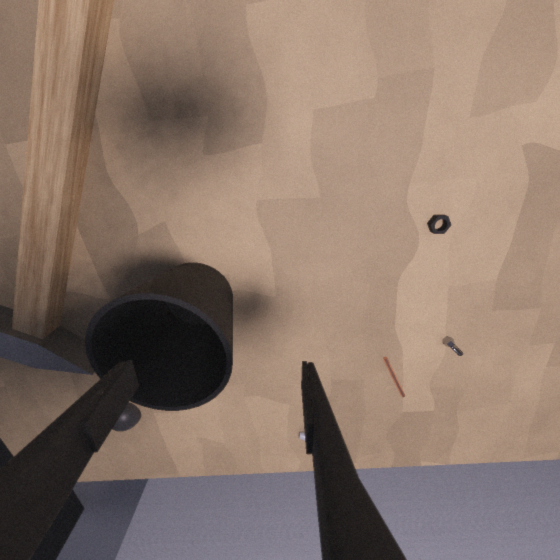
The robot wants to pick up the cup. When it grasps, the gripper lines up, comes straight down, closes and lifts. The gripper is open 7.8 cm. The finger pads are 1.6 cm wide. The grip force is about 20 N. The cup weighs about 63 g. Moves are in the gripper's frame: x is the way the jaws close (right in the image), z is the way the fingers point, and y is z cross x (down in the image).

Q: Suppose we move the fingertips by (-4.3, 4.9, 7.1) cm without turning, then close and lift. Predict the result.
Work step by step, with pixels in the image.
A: Open fingertips: (137, 356) and (238, 357)
Their height above the table: 3.4 cm
Way in: clear.
The fingers overlap it by 4.5 cm from their tips.
They meet a corner or a slope.
That's too steep for friction to hold.
Answer: It slips out as the fingers close.

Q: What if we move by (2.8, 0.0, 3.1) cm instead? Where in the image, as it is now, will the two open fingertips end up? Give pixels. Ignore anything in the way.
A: (211, 334) and (348, 335)

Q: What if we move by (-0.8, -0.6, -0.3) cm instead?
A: (113, 366) and (285, 366)

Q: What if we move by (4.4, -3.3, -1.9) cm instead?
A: (212, 339) and (430, 340)

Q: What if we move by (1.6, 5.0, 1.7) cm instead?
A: (192, 417) and (323, 418)
